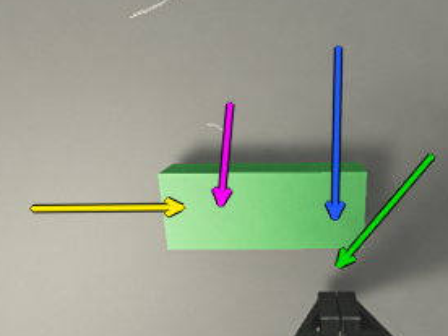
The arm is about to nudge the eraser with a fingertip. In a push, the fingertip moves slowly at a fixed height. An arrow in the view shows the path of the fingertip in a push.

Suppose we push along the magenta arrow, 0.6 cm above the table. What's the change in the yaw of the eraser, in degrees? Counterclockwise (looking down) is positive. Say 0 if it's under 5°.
23

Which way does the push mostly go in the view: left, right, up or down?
down

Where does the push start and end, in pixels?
From (230, 105) to (221, 203)
